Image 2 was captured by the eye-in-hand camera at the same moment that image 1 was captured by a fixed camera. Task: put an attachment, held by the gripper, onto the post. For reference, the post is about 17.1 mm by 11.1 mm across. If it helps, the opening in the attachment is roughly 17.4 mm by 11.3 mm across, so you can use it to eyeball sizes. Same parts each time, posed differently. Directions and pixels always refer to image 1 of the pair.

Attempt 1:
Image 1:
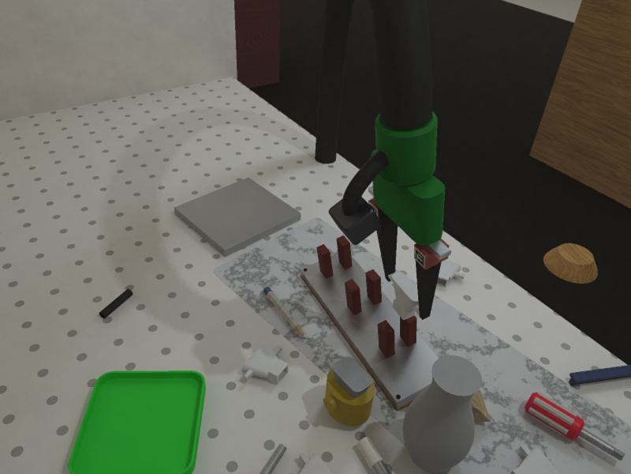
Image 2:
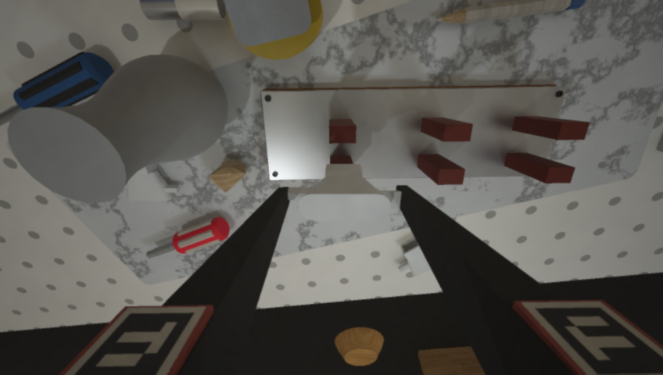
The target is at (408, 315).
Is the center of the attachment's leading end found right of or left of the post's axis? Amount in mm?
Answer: 5.1 mm left

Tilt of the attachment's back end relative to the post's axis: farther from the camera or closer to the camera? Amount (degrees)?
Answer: 1° farther

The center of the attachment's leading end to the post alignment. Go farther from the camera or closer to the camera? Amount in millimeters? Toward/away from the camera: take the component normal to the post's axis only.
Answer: 3.4 mm farther

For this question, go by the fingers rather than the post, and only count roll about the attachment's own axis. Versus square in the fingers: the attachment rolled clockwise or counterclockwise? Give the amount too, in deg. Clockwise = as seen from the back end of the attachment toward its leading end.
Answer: 0°

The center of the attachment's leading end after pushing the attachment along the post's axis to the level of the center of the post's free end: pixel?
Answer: (403, 318)

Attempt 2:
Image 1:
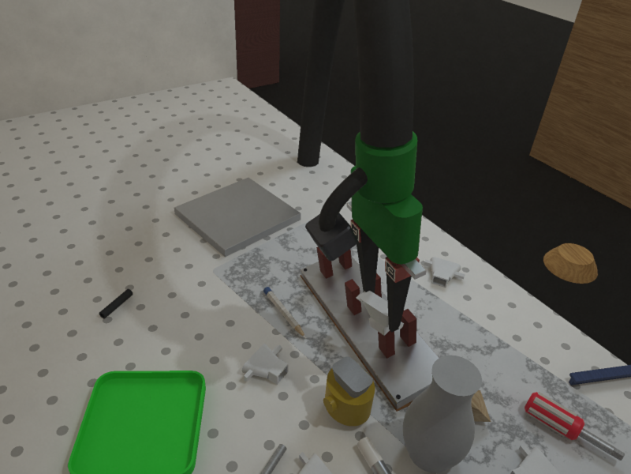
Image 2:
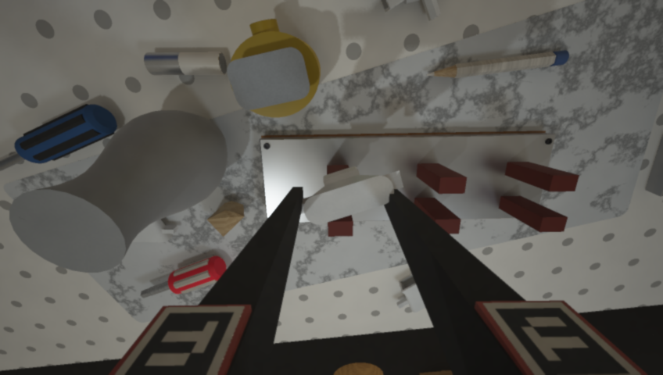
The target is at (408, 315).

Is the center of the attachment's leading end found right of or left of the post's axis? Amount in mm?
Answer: 29.2 mm left

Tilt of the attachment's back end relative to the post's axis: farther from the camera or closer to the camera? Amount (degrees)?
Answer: 1° closer

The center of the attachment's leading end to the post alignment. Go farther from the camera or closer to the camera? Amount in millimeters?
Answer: 17.2 mm farther

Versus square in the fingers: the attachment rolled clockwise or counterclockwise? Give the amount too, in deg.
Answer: 17° counterclockwise

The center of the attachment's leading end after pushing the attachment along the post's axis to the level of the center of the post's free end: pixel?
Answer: (381, 328)

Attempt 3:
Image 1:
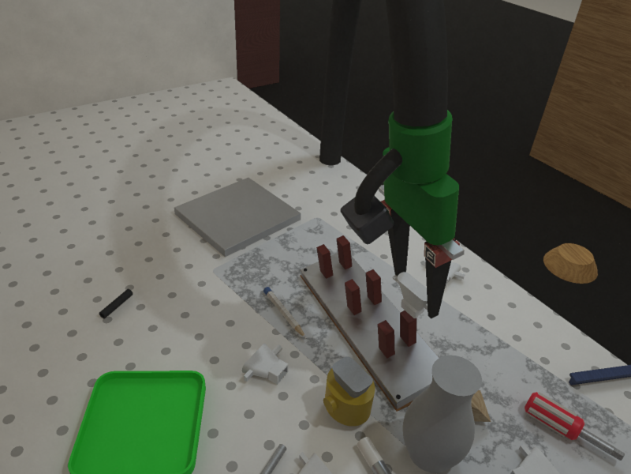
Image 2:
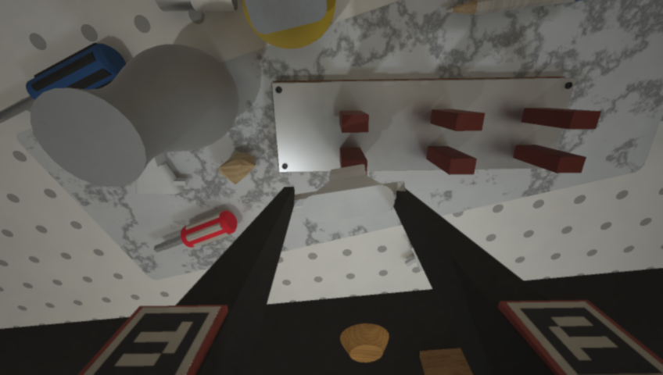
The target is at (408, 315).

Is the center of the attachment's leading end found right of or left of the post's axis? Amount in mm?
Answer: 4.4 mm right

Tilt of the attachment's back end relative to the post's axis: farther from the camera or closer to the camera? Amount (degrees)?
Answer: 4° closer

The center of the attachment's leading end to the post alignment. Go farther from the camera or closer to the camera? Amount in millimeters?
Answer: 2.4 mm farther

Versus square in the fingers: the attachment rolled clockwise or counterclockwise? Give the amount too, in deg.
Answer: 10° counterclockwise

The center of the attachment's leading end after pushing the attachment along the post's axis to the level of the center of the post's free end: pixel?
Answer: (412, 317)

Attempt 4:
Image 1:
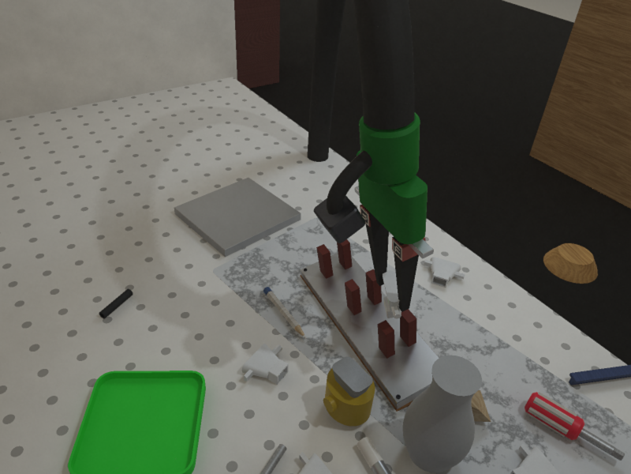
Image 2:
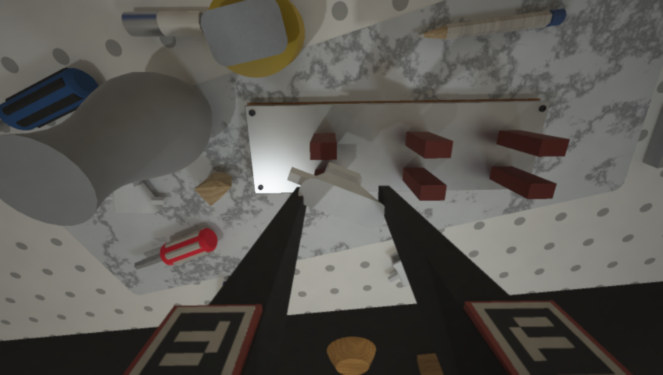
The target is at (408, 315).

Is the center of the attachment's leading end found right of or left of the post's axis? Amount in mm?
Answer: 17.1 mm left

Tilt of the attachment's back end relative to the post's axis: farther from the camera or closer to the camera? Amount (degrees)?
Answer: 0°

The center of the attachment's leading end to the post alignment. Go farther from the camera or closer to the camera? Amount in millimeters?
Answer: 1.0 mm closer

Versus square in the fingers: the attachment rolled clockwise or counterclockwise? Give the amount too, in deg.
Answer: 23° clockwise

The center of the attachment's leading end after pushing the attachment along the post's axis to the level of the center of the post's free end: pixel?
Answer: (392, 314)

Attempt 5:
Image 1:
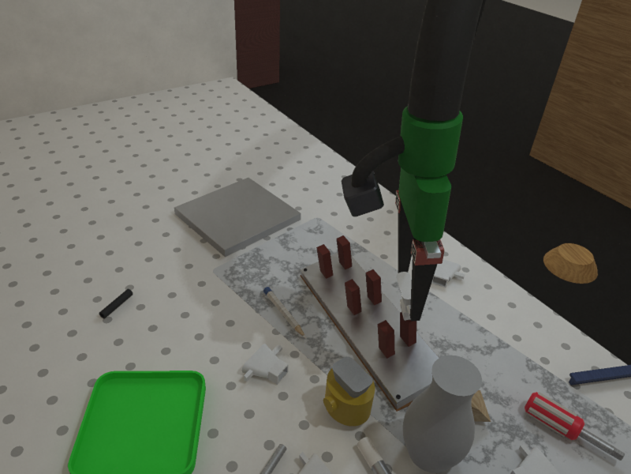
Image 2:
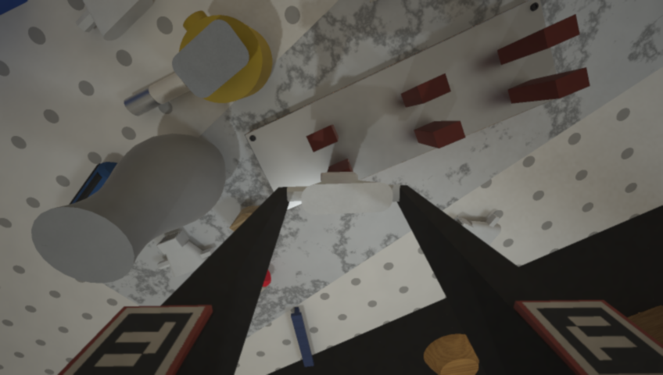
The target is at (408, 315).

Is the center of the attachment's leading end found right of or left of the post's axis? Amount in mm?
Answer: 0.9 mm right

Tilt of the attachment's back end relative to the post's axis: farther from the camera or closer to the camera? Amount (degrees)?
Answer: 7° farther

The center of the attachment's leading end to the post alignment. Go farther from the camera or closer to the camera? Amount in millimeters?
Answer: 1.5 mm farther

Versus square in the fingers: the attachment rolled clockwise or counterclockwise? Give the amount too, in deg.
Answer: 0°

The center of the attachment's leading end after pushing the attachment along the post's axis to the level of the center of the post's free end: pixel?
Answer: (409, 316)
